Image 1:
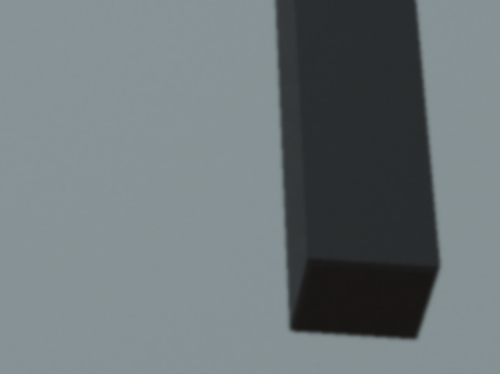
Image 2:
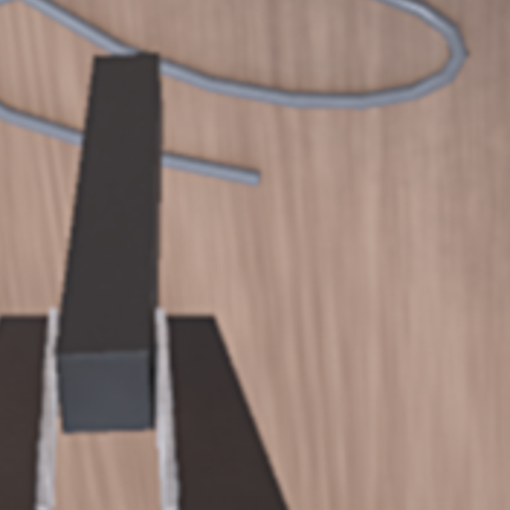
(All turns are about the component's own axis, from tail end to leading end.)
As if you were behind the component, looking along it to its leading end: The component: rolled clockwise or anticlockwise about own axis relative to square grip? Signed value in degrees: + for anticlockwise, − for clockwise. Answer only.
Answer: +5

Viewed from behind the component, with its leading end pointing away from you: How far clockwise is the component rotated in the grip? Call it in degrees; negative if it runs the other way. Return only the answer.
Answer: -5

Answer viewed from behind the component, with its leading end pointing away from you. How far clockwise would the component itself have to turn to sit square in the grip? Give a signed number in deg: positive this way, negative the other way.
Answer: +5
